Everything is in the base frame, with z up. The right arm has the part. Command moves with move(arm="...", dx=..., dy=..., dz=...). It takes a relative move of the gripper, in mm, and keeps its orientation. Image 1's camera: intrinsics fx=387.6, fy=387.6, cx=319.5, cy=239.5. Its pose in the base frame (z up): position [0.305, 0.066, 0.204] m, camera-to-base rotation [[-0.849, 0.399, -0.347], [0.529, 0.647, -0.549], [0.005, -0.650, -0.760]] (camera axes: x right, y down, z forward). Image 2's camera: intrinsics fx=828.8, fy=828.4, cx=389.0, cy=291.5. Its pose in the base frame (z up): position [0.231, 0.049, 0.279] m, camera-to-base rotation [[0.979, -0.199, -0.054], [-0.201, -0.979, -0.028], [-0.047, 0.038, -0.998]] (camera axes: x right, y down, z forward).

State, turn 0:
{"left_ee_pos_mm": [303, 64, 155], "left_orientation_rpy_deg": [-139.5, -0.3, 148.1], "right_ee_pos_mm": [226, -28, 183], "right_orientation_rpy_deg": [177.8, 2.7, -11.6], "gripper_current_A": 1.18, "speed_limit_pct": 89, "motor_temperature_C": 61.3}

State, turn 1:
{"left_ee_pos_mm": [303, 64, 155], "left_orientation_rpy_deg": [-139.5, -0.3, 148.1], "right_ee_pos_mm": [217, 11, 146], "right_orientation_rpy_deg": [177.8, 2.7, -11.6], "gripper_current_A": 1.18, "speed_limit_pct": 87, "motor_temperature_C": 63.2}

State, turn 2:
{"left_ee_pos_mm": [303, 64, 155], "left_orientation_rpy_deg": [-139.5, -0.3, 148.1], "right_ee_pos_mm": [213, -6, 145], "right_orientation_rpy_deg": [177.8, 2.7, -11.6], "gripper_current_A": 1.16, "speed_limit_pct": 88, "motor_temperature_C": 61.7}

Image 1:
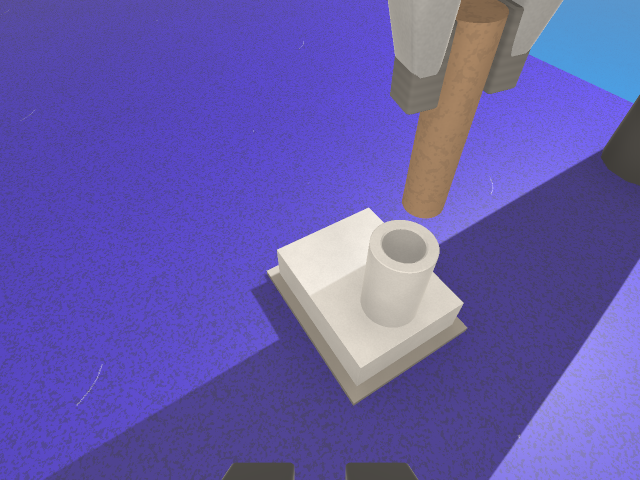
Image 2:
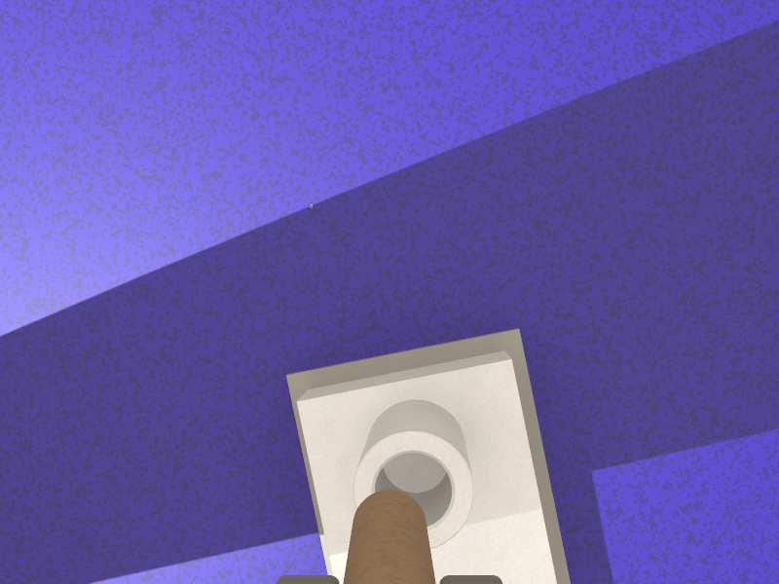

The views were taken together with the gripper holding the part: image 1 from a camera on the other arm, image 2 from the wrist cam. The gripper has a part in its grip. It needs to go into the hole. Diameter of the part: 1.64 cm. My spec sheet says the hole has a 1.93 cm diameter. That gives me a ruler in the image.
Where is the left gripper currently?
[303, 64, 155]
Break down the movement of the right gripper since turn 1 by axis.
[-4, -17, -1]
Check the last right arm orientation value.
[177.8, 2.7, -11.6]
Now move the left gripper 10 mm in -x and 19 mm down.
move(arm="left", dx=-10, dy=0, dz=-19)
